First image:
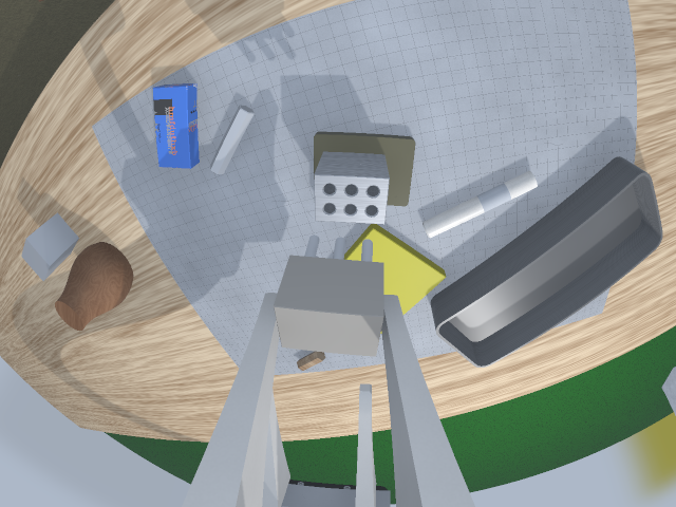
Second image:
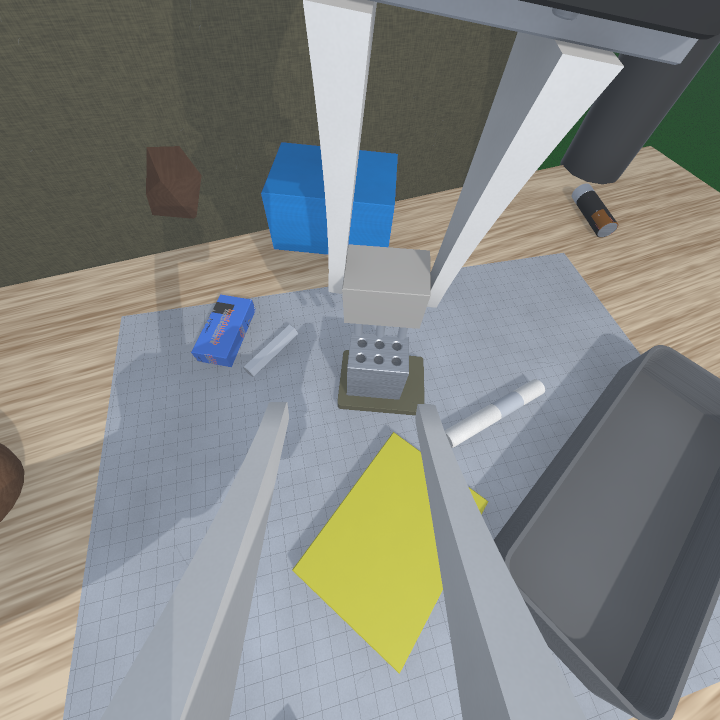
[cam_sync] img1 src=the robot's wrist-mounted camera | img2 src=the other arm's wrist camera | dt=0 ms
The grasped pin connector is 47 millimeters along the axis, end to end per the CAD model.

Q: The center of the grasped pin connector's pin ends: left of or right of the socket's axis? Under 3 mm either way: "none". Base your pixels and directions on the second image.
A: none
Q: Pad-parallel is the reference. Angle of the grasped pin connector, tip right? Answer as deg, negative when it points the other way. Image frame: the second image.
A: 6
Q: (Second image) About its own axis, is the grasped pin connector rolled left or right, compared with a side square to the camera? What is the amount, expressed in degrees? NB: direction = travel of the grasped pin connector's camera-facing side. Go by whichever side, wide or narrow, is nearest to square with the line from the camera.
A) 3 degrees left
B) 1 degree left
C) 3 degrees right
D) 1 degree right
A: C
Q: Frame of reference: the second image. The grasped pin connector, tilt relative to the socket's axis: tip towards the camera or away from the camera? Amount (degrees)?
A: 5 degrees away
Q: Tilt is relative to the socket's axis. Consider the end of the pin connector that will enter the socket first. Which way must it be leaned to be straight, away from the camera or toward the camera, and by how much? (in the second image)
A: Toward the camera, 5°
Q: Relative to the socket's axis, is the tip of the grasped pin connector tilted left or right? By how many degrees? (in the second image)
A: 1 degree right
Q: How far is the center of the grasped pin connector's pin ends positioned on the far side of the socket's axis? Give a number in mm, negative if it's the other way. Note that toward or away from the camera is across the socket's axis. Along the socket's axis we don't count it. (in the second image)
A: -7.5
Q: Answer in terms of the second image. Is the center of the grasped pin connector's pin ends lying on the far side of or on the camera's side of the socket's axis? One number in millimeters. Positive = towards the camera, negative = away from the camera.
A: 7.5
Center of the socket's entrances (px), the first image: [350, 200]
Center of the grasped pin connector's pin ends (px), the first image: [340, 251]
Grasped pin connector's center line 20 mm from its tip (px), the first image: [335, 282]
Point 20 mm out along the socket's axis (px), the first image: [349, 217]
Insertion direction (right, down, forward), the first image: [0.07, -0.56, 0.82]
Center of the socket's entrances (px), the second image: [379, 351]
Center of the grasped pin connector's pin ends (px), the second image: [380, 324]
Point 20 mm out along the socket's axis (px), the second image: [382, 335]
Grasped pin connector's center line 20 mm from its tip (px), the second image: [383, 304]
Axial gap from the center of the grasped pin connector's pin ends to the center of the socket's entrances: 40.4 mm
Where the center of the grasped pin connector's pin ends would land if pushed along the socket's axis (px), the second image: [374, 360]
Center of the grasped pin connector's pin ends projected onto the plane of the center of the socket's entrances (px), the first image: [345, 211]
